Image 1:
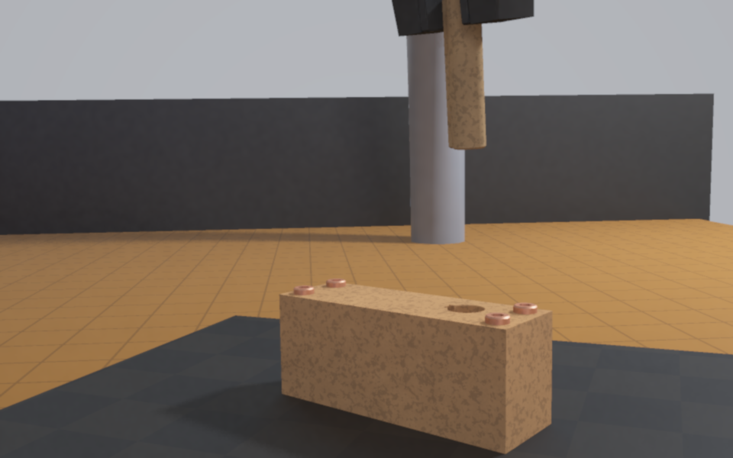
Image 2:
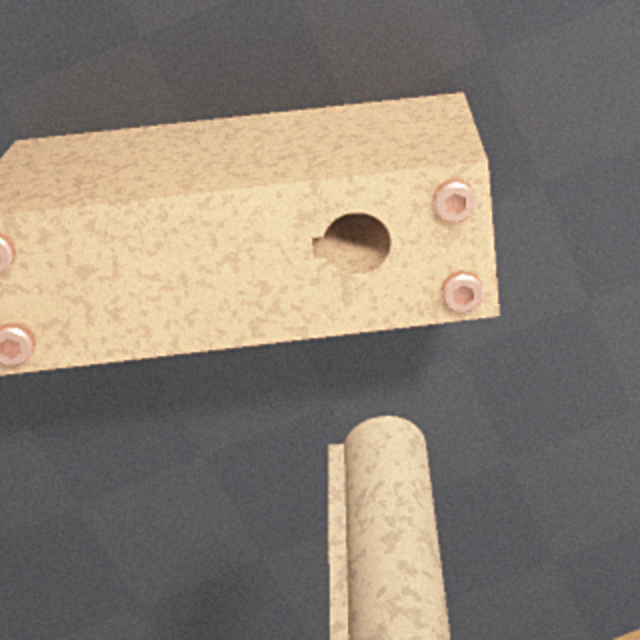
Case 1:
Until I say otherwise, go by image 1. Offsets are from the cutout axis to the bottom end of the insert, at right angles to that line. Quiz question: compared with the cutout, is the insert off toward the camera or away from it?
Toward it
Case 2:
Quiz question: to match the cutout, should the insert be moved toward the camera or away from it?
Away from it
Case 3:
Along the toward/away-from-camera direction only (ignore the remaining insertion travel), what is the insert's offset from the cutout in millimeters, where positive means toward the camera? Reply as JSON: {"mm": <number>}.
{"mm": 2.9}
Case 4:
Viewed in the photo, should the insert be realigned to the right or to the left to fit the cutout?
Left
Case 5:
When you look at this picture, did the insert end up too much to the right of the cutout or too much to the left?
right
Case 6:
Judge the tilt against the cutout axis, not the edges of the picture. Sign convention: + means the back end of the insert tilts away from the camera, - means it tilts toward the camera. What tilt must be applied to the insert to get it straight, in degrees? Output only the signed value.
+5
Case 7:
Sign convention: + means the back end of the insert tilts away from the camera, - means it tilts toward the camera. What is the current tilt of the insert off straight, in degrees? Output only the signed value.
-5
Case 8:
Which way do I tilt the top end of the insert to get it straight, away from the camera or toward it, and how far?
Away from the camera, 5 degrees
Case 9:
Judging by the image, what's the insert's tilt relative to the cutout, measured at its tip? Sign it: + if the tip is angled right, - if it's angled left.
2°
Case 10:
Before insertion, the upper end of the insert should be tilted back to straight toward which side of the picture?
Right
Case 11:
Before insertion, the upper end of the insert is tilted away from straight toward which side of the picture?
Left
